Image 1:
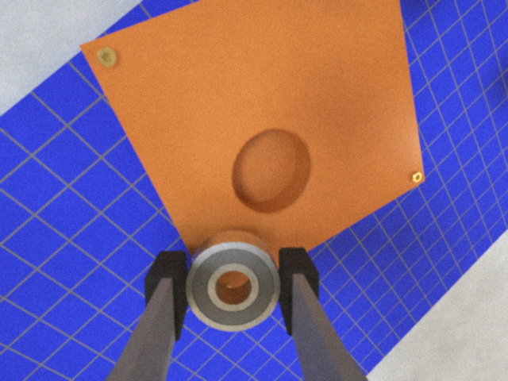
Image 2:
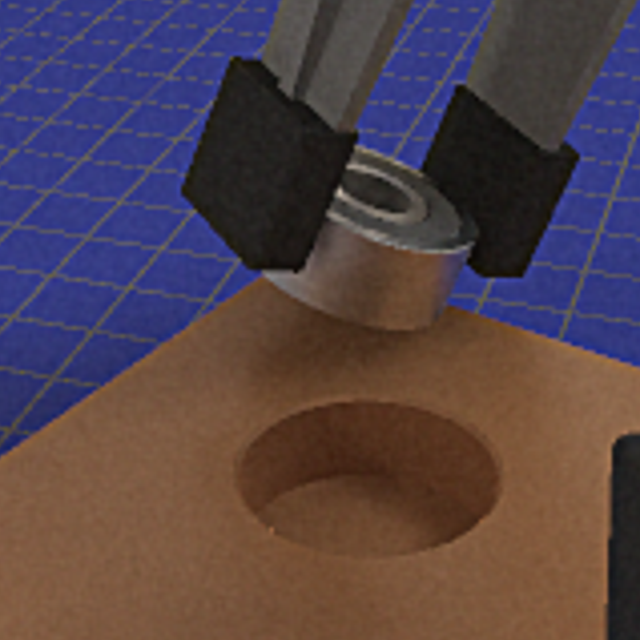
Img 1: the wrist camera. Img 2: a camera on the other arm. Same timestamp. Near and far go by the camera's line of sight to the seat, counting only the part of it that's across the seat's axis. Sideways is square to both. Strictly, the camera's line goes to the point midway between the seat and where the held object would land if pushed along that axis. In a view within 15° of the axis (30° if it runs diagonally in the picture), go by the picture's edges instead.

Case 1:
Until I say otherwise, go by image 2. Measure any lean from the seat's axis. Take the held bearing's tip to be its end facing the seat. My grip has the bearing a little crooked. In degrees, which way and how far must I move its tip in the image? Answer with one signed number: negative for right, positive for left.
-21°
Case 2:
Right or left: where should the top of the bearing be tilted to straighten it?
left
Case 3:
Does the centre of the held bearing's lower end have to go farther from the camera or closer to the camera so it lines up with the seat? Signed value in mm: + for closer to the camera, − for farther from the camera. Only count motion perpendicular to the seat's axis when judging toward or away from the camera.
41
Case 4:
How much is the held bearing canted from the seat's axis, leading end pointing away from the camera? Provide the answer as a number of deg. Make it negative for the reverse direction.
-4
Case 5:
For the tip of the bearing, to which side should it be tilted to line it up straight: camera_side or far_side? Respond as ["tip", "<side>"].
["tip", "far_side"]
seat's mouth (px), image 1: [274, 173]
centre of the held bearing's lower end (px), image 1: [233, 272]
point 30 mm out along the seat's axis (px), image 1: [314, 198]
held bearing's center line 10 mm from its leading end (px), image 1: [233, 283]
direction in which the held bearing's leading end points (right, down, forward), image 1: [-0.07, -0.17, 0.98]
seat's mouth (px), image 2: [368, 469]
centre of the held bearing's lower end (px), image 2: [340, 266]
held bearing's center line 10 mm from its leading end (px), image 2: [364, 210]
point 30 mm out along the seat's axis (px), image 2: [369, 272]
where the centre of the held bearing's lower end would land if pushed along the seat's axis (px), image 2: [340, 310]
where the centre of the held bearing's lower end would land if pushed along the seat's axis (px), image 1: [226, 262]
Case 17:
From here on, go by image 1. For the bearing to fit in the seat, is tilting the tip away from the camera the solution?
No
